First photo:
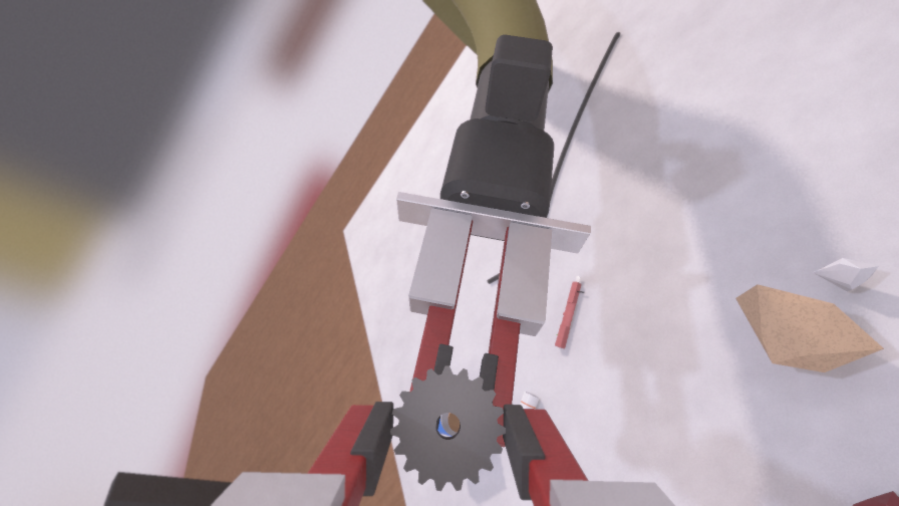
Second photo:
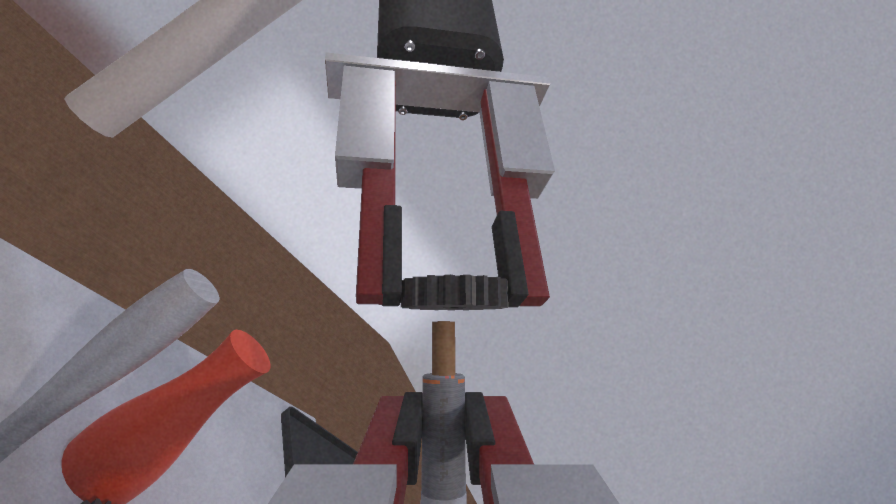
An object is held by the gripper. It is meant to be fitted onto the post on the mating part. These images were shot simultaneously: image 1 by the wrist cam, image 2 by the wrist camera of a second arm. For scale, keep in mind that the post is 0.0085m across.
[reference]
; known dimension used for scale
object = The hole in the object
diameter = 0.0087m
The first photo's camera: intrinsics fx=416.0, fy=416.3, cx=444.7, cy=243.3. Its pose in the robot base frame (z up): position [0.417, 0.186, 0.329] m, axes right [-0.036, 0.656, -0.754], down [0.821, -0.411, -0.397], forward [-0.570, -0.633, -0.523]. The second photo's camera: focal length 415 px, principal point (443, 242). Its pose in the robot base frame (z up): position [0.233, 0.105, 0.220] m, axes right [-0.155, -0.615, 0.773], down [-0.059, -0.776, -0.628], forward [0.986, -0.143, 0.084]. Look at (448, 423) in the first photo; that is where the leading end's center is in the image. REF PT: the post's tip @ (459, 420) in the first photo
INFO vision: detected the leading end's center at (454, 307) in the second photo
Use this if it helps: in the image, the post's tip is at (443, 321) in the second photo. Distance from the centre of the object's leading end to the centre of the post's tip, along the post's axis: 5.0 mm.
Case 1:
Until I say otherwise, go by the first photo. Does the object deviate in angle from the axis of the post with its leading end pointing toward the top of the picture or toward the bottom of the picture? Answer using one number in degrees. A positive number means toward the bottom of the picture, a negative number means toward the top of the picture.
0

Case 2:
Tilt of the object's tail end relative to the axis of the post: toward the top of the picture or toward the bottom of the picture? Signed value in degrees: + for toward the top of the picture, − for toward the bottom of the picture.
0

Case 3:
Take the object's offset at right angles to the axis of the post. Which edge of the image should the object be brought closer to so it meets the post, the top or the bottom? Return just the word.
top

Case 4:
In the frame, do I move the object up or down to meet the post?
up
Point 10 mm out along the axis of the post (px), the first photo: (459, 422)
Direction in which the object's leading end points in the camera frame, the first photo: [0.01, 0.33, 0.94]
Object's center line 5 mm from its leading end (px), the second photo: (454, 294)
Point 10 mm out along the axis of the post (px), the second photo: (443, 294)
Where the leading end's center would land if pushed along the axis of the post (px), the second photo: (454, 321)
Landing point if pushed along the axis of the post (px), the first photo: (448, 423)

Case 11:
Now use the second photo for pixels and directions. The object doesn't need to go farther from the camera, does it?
No, it doesn't.
